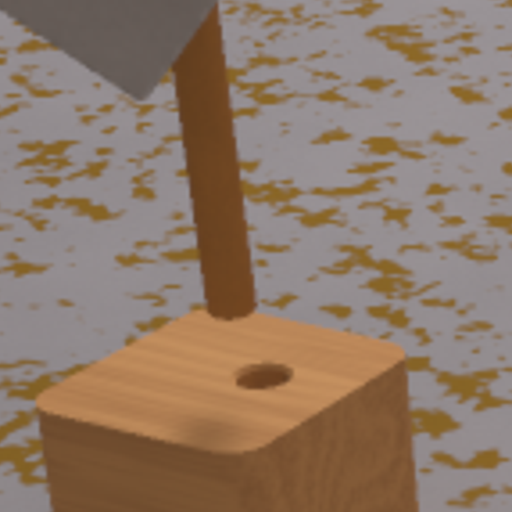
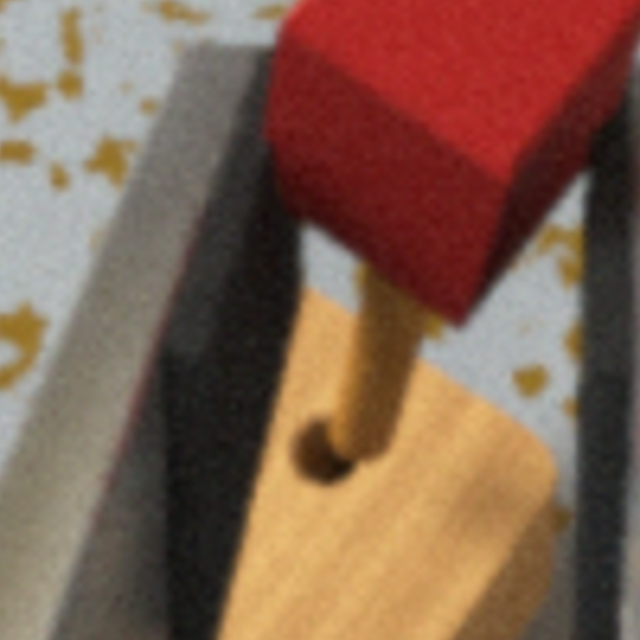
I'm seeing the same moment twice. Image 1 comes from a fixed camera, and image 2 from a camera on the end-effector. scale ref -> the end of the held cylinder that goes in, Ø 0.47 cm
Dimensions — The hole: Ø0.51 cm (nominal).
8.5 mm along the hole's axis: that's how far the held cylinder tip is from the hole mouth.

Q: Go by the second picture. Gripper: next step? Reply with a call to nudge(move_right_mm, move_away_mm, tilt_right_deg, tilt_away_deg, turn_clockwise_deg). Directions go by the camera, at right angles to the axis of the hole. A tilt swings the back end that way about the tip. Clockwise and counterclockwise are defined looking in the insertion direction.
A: nudge(-2.6, 2.3, -8, 2, 0)
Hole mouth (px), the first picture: (261,375)
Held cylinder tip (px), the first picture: (231,307)
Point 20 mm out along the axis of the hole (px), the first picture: (240,179)
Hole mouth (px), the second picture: (328,450)
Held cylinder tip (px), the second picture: (362,431)
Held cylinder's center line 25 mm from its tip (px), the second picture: (399,291)
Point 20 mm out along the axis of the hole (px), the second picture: (309,345)
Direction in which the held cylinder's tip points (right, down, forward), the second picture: [-0.14, 0.52, 0.84]
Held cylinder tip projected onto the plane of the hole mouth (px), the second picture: (368,473)
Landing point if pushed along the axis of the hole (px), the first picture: (241,389)
